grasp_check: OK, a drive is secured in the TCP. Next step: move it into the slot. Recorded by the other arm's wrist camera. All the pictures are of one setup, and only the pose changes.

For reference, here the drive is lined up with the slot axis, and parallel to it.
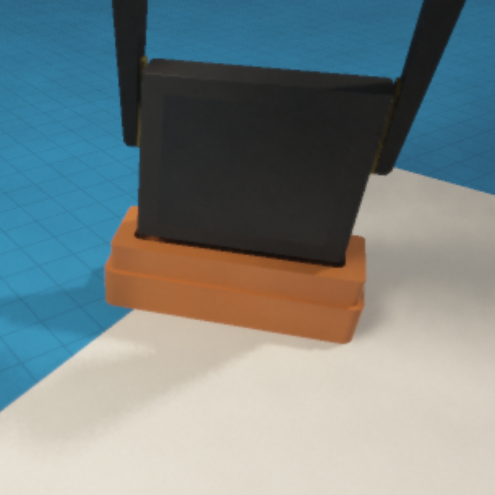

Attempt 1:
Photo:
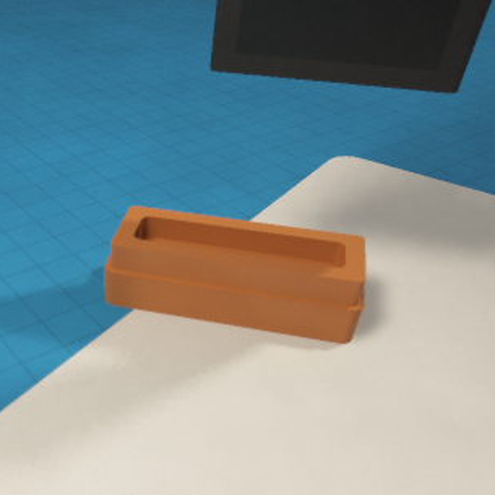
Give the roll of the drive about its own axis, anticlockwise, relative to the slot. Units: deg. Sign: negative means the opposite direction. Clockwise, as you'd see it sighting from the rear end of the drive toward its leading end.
-1

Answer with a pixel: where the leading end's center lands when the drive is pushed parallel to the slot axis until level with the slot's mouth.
(293, 229)

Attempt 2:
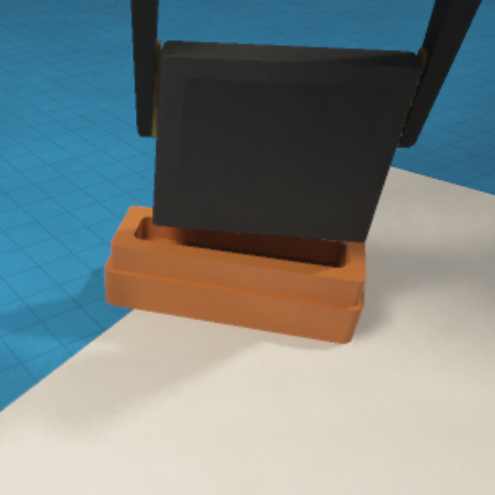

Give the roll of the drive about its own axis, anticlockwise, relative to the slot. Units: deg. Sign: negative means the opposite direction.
6

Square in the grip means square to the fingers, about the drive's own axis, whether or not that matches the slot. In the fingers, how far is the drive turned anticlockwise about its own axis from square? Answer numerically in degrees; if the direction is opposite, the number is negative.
-3

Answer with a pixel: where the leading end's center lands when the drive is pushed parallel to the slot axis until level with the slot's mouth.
(253, 242)

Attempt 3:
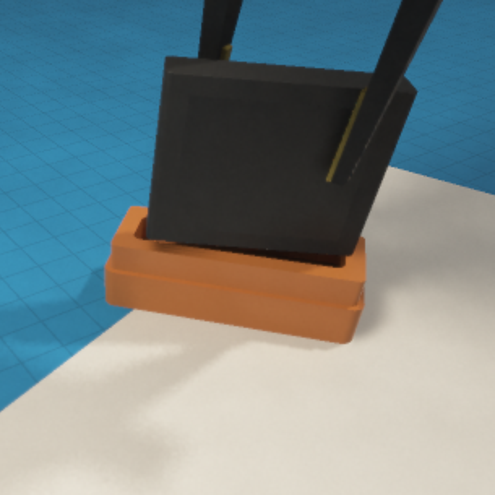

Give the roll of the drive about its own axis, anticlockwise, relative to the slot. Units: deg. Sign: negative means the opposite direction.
13

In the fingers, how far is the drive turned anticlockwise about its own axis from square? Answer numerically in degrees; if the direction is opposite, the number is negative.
28

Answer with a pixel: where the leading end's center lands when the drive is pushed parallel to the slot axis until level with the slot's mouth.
(246, 243)

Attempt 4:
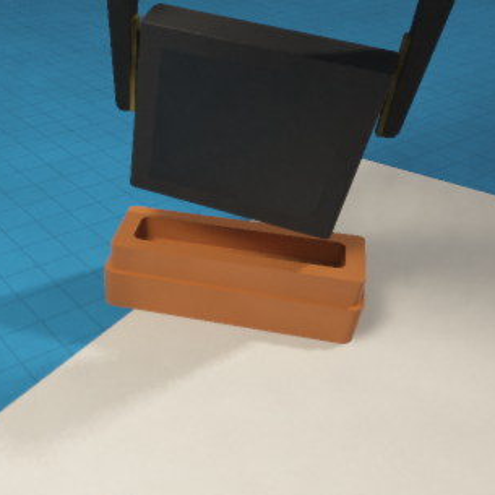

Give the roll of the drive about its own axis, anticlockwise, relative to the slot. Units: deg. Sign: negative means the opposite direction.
-7

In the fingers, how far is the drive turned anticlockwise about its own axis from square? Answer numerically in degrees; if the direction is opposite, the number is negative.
-7

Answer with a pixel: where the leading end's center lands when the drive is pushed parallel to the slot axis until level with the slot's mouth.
(226, 231)

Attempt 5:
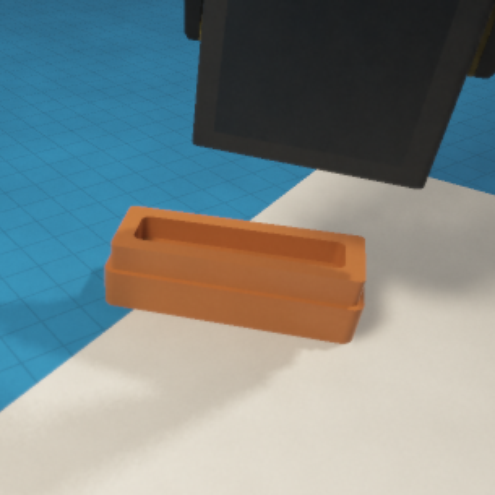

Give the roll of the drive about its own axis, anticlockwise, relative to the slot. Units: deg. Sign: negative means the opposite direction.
-11

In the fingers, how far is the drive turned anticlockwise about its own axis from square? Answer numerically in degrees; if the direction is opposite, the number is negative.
0

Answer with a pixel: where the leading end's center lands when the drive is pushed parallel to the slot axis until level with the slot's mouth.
(284, 246)
